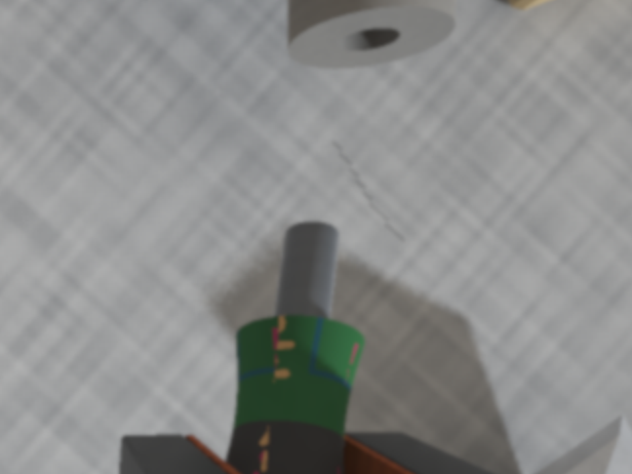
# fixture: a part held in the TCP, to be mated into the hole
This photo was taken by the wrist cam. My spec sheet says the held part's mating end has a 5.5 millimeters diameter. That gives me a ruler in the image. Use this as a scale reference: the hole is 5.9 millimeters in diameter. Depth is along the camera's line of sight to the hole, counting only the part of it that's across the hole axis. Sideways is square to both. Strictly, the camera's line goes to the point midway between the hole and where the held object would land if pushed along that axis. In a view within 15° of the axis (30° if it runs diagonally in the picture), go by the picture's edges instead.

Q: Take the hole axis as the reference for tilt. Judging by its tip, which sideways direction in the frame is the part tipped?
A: Right

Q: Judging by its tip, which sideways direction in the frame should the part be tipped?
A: Left

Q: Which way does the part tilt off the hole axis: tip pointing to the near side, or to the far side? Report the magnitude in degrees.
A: far side, 16°

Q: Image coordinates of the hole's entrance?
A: [369, 39]

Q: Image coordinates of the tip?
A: [311, 233]

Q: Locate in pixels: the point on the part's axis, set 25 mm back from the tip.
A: [284, 459]

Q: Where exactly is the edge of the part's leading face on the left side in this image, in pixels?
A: [284, 233]

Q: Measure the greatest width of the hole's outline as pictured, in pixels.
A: 62 px

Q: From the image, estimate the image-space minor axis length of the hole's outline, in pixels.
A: 20 px

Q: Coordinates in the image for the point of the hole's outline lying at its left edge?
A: [338, 44]

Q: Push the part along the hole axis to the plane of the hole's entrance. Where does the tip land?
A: [313, 40]

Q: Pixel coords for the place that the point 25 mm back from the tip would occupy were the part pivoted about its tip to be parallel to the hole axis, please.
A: [309, 470]

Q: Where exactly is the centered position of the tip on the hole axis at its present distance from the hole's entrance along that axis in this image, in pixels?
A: [367, 232]

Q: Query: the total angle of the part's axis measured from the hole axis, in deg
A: 17°
